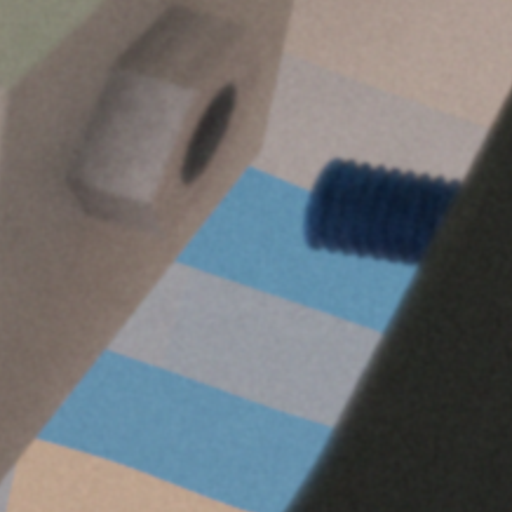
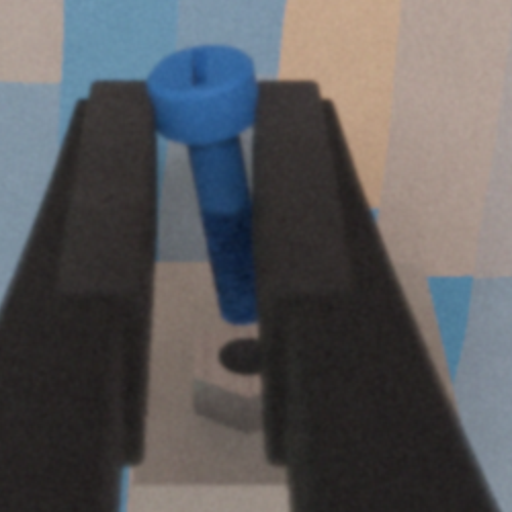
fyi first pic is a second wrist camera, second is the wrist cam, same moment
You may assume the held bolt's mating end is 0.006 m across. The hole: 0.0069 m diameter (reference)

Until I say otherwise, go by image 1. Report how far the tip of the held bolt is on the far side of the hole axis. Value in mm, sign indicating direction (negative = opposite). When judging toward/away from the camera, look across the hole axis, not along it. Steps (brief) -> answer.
Image 1: leading end at [322, 202], hole at [209, 133]
Image 2: leading end at [245, 310], hole at [247, 356]
Let g be the gap along the axis, d the offset away from image 1's camera, and s the offset downward in image 1
s ≈ 2.0 mm
In image 1 it looks 7.9 mm out along the axis: 0.97 g + 0.26 d = 7.9
In image 2 it looks -0.2 mm across the axis (right is positive): 0.66 d + 0.75 s = -0.2
Solving: g = 8.8 mm, d = -2.6 mm
Answer: -2.6
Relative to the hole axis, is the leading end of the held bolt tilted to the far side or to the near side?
Far side
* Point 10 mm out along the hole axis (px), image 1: [360, 180]
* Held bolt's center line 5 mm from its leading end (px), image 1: [400, 215]
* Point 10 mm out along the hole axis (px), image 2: [248, 284]
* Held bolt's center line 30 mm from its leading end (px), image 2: [200, 76]
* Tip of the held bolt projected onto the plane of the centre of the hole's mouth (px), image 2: [245, 374]
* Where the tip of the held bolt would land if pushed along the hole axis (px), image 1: [184, 160]
